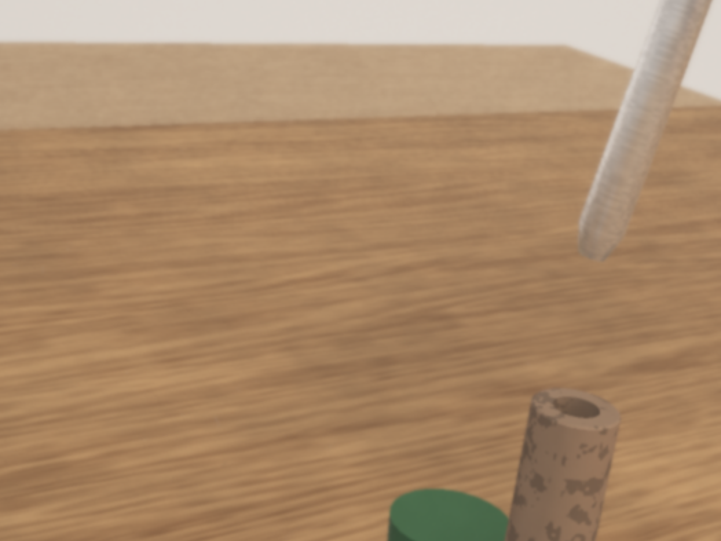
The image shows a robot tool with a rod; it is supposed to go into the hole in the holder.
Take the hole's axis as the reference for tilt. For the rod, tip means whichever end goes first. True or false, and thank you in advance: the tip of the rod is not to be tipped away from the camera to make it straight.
False
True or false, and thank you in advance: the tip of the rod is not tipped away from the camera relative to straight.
True
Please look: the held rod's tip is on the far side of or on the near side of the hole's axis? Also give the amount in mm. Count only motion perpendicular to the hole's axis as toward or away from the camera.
far side, 0.4 mm
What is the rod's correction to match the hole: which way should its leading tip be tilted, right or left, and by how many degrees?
Right, 8.8 degrees
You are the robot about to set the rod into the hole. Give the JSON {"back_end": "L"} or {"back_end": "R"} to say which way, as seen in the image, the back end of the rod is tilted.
{"back_end": "R"}
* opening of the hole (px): (576, 407)
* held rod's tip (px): (591, 255)
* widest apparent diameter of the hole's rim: 48 px
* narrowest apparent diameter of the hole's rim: 19 px
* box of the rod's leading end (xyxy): [578, 249, 604, 261]
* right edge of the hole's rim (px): (600, 412)
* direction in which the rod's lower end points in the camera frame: [-0.31, 0.93, 0.22]
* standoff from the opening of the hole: 29.3 mm
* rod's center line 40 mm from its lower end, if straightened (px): (633, 40)
